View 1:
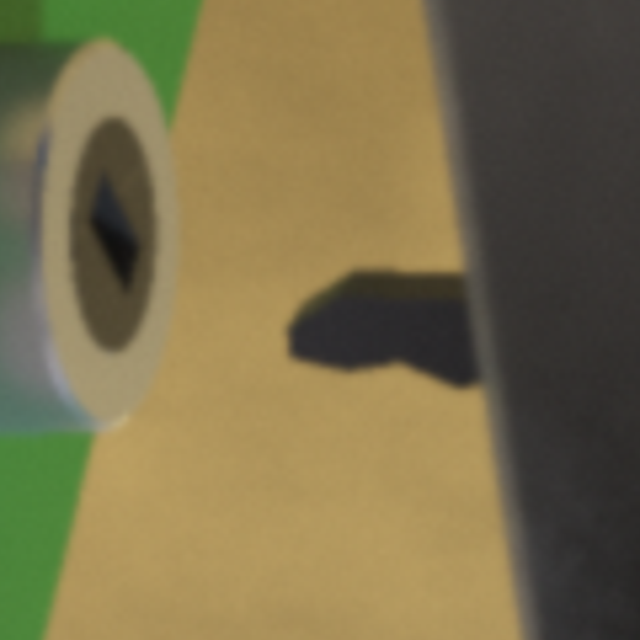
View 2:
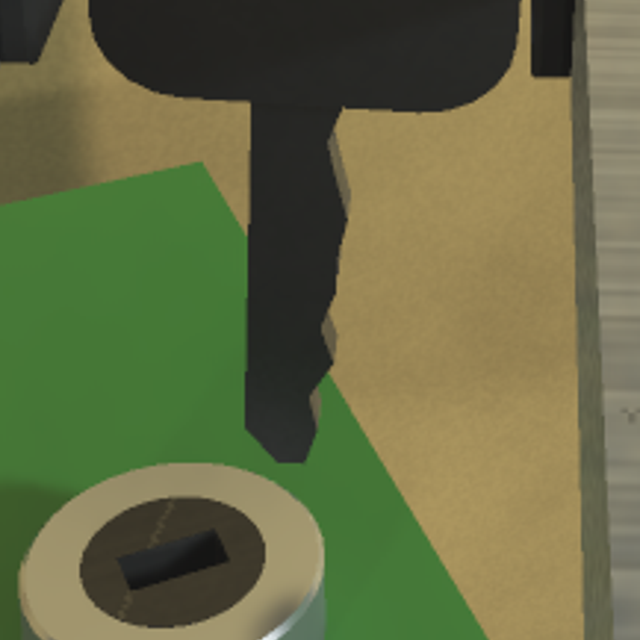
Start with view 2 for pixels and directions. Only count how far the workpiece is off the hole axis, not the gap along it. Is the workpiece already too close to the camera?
No

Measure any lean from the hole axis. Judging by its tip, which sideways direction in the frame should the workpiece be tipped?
Right

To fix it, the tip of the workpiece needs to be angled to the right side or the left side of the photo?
It needs to be angled to the right side.

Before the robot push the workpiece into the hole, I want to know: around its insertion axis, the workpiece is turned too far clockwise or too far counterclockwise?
Too far clockwise

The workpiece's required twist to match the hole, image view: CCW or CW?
CCW

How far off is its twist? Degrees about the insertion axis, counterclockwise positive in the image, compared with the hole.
-25

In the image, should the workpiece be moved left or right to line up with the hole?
Left

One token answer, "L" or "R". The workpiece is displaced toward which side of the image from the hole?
R

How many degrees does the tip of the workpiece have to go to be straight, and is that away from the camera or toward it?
4°, toward the camera

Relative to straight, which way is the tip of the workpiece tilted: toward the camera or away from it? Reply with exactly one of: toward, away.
away

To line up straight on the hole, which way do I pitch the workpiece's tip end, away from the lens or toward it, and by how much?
Toward the lens, 4°
